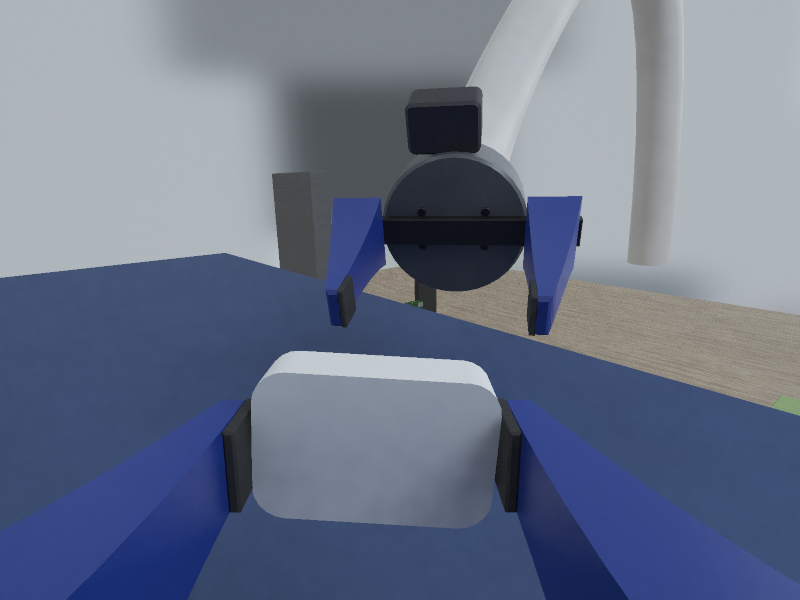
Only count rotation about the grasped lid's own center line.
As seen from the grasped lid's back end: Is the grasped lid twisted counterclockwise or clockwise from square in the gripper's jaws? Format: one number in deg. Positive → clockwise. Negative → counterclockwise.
3
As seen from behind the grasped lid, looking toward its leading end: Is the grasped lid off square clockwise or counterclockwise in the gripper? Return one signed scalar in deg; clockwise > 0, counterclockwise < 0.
3
